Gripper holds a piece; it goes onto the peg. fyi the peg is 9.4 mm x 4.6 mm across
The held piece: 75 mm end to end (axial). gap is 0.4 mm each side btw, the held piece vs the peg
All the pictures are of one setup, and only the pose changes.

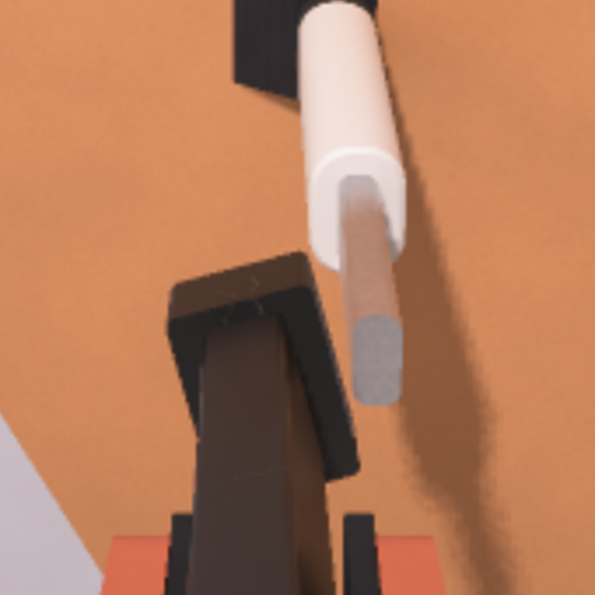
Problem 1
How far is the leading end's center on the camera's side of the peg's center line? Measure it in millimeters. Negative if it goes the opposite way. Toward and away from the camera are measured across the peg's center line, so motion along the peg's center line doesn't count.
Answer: 3.6
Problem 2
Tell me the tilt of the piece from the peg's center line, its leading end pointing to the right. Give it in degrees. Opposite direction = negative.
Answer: -1

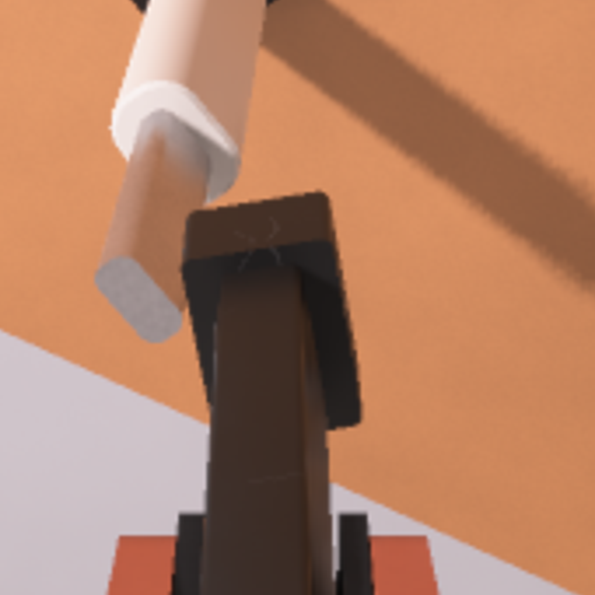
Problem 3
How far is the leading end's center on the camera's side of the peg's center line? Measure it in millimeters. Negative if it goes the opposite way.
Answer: 4.3
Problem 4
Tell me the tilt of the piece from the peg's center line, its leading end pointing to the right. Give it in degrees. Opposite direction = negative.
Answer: -2

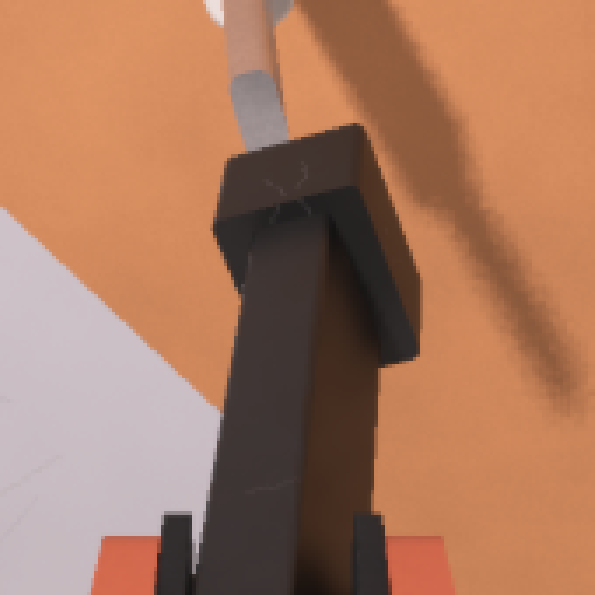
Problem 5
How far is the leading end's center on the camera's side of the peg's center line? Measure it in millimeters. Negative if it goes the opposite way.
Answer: 0.2
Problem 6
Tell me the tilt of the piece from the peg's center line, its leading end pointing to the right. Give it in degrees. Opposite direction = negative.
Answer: 7

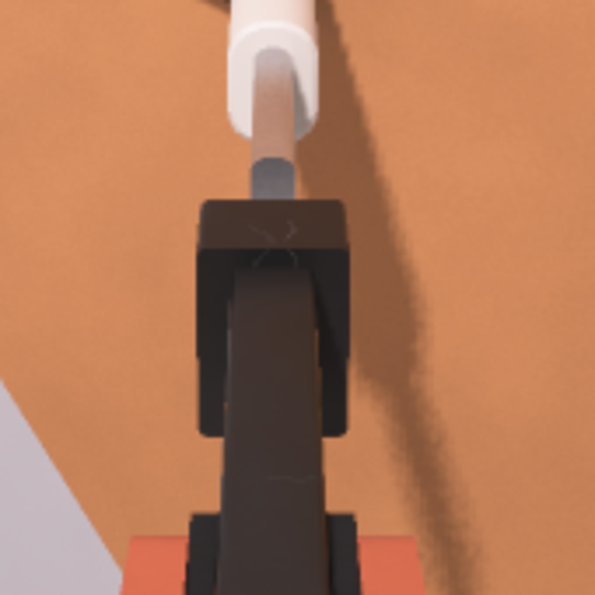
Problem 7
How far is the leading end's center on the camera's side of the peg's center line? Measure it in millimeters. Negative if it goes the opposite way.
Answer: 0.0
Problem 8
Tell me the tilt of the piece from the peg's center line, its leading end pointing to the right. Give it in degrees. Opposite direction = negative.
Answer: 0

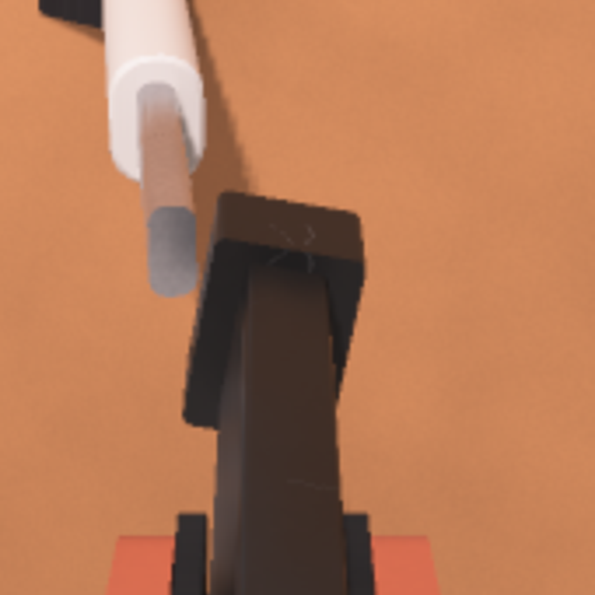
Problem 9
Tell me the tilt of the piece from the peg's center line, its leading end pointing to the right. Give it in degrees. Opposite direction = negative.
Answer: 5

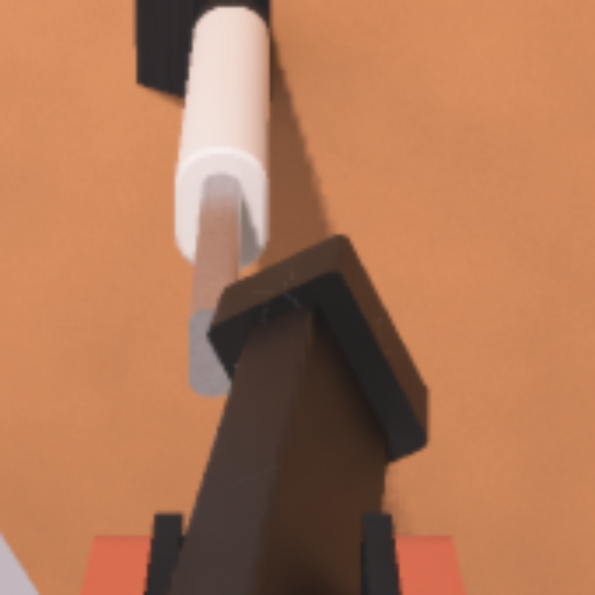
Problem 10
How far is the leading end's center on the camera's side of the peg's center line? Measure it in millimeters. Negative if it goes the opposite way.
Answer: 6.9
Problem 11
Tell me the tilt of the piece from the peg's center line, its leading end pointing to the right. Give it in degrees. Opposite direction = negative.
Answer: 5

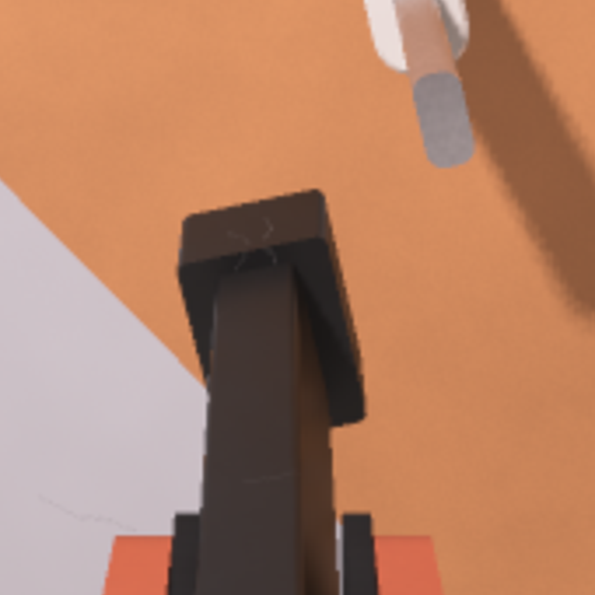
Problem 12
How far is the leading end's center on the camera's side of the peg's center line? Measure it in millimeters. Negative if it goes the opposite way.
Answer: -10.7
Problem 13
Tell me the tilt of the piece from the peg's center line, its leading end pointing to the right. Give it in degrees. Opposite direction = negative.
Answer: 0

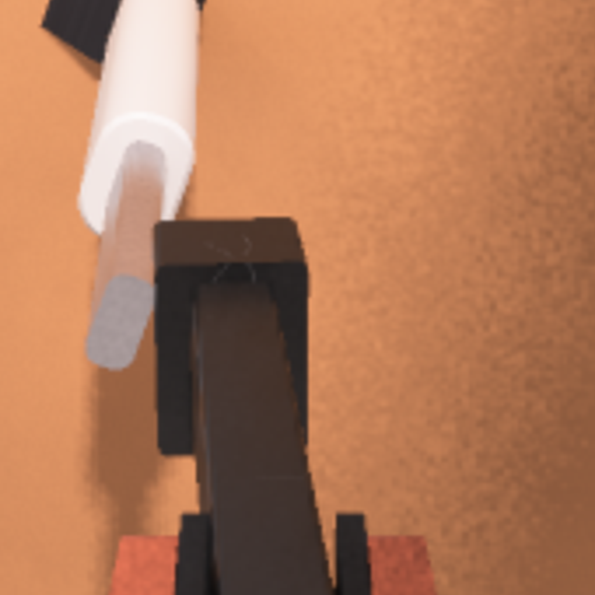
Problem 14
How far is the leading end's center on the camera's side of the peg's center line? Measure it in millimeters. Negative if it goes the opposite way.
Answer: 2.0
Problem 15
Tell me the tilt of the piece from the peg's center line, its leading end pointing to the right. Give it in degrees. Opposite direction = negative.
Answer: -3
